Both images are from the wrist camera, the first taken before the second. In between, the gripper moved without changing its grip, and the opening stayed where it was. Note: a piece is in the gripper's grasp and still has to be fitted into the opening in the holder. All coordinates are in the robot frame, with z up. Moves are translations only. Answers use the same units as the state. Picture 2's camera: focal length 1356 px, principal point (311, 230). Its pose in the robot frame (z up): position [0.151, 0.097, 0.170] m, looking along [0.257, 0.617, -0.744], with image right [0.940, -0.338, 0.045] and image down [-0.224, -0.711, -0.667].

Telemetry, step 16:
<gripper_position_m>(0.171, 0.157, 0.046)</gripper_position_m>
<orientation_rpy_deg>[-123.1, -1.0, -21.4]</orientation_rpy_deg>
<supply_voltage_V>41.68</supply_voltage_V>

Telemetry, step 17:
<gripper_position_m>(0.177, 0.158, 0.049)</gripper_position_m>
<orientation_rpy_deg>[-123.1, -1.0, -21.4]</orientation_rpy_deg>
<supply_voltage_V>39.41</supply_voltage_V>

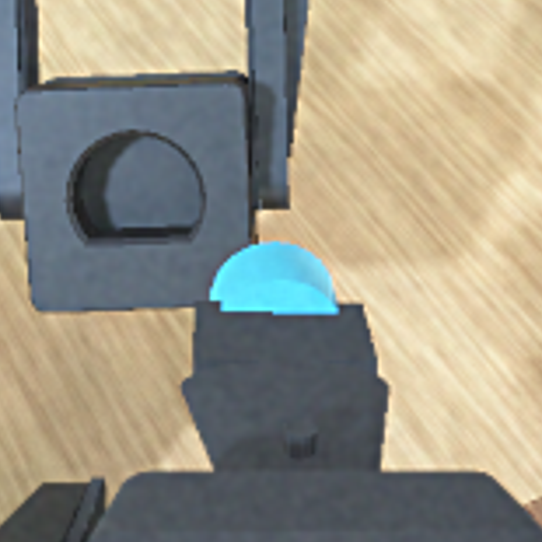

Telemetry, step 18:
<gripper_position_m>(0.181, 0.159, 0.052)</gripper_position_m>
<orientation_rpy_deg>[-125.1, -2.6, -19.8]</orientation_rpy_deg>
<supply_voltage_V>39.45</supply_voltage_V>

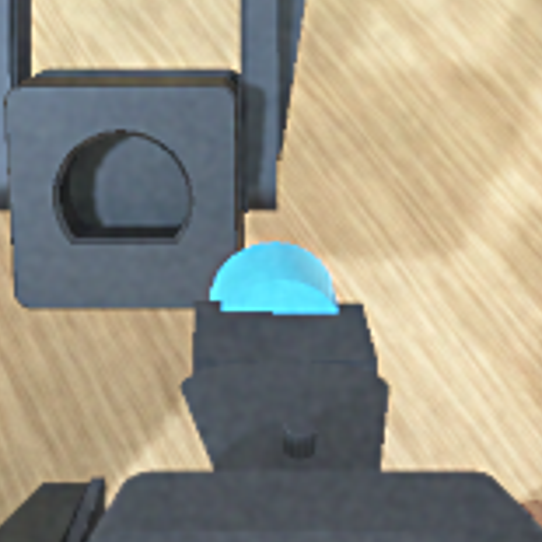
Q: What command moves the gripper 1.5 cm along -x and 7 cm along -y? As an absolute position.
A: (0.166, 0.089, 0.052)

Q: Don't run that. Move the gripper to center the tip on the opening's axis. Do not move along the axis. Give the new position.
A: (0.162, 0.172, 0.059)
